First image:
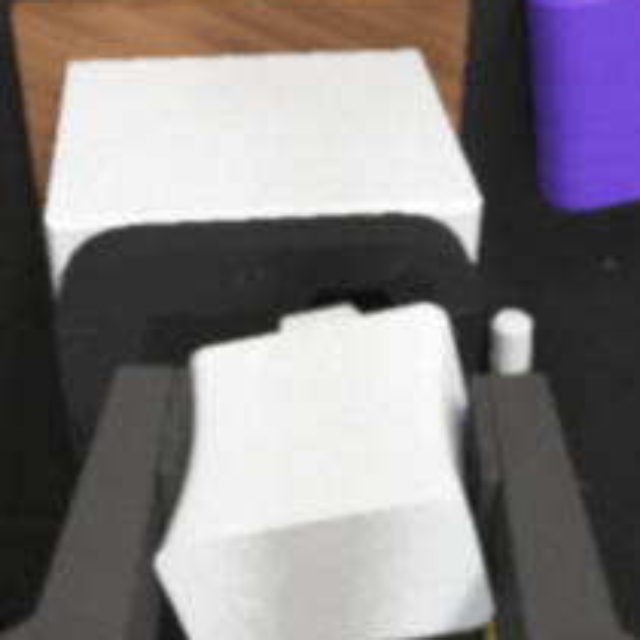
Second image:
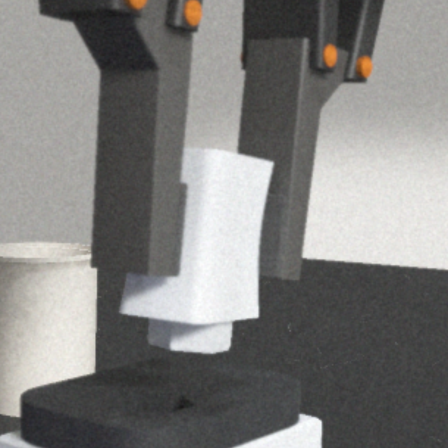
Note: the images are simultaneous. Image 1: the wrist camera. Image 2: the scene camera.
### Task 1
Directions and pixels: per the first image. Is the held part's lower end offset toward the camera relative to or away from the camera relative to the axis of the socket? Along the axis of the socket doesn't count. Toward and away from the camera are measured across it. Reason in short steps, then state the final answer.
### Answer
The first image: tip at (330, 355), socket at (348, 336)
The second image: tip at (188, 347), socket at (154, 402)
Let g be the gap along the axis, d the offset away from the first image's camera, and s the offset to the right in the first image
s ≈ -2.9 mm
In the first image it looks 2.0 mm out along the axis: 0.59 g + 0.81 d + 0.01 s = 2.0
In the second image it looks 11.7 mm out along the axis: 0.96 g + 0.14 d - 0.22 s = 11.7
Solving: g = 12.5 mm, d = -6.6 mm
Answer: Toward
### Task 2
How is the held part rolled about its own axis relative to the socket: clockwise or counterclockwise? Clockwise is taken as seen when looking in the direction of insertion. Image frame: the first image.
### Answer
Counterclockwise
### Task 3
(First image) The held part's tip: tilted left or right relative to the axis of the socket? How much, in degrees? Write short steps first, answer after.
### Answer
Tip at (330, 355)
30 mm back along its center line: (327, 516)
If it were straight, that would be at (360, 515)
The difference has a component of 31.9 px left
At about 9.0 px/mm, that's 31.9 / 9.0 = 3.5 mm
Its tail end leans asin(3.5 / 30) = 7° that way, so its tip points right
Answer: Right, 7°
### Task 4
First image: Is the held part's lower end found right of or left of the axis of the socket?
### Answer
Left
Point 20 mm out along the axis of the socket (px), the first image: (367, 426)
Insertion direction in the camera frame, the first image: [-0.09, -0.60, 0.79]
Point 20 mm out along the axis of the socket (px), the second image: (155, 310)
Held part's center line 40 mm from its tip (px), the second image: (206, 156)
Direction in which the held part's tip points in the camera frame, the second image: [-0.09, 0.99, 0.06]
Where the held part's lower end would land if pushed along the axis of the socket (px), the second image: (187, 404)
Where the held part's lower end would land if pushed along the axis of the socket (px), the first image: (320, 303)
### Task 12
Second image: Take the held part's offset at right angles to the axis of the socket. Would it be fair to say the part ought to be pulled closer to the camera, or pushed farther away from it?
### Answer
pushed
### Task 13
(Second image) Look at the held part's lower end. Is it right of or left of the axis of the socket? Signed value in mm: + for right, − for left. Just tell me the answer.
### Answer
7.1
